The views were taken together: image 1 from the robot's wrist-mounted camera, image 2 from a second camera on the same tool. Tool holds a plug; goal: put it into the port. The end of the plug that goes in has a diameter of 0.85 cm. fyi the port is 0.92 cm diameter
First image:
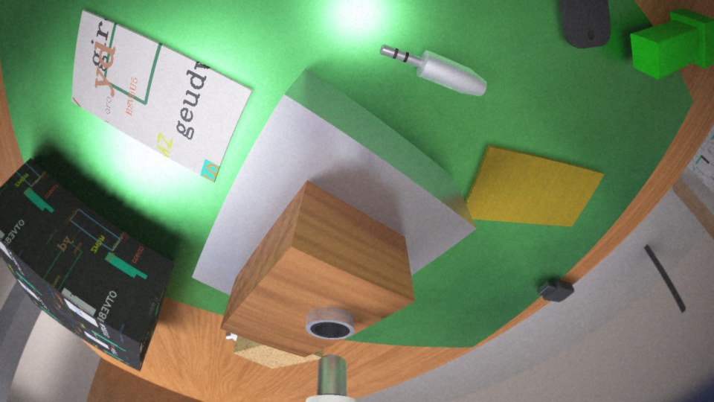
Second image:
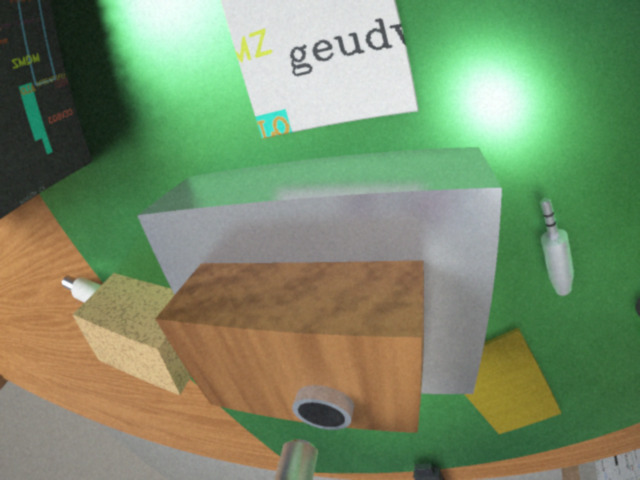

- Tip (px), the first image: [332, 358]
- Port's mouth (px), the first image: [330, 330]
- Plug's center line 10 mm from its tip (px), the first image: [331, 388]
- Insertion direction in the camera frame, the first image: [0.00, -0.64, 0.77]
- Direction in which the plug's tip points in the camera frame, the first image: [-0.03, -0.56, 0.83]
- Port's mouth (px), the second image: [321, 415]
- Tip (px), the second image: [301, 445]
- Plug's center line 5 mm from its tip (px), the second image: [297, 462]
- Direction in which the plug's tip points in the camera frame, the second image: [0.18, -0.51, 0.84]
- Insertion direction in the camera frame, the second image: [0.26, -0.54, 0.80]
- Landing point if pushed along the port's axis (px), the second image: [309, 420]
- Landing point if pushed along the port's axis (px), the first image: [333, 336]
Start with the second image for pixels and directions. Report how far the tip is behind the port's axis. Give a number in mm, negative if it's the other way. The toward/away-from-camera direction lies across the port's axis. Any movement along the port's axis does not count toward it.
4.6
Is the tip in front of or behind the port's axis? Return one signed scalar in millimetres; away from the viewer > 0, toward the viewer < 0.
4.6
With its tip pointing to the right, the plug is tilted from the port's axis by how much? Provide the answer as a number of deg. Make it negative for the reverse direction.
-4.7
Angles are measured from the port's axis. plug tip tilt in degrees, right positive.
-4.7
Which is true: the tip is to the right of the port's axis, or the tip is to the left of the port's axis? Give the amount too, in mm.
2.3 mm left
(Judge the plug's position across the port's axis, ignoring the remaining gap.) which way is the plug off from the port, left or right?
left
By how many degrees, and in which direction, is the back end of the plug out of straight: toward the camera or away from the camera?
3.6°, toward the camera
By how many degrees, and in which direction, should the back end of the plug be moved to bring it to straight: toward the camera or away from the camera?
3.6°, away from the camera
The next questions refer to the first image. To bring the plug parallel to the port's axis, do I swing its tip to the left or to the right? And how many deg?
1.4° right
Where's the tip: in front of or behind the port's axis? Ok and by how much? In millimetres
5.0 mm behind
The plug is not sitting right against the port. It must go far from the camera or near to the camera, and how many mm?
Near to the camera, by 5.0 mm.
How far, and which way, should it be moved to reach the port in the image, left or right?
1.1 mm left
